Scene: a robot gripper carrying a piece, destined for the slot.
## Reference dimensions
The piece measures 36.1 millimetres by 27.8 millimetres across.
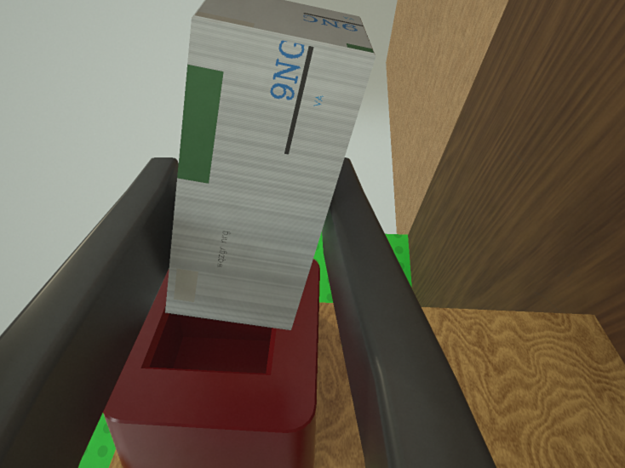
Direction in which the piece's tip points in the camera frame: [-0.21, 0.83, 0.52]
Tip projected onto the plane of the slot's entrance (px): x=241, y=362
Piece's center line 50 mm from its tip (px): x=261, y=151
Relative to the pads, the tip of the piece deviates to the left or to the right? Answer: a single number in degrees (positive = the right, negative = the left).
-12
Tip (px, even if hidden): x=234, y=285
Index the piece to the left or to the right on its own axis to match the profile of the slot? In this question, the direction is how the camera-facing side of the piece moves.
Left
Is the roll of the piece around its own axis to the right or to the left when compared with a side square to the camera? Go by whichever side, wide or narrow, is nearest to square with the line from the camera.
Right
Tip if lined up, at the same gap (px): x=206, y=253
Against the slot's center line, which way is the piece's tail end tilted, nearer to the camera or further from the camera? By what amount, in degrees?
Nearer, 4°
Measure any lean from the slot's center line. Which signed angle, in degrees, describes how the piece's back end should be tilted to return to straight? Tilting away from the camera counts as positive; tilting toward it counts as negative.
+4°
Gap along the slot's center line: 37 mm
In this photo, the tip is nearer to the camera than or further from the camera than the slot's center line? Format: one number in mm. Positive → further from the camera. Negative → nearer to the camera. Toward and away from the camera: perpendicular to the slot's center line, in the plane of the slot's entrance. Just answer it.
-17
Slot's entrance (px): x=216, y=328
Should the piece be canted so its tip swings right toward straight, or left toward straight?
Right
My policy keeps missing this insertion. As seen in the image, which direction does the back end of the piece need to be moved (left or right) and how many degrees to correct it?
Left, 11 degrees
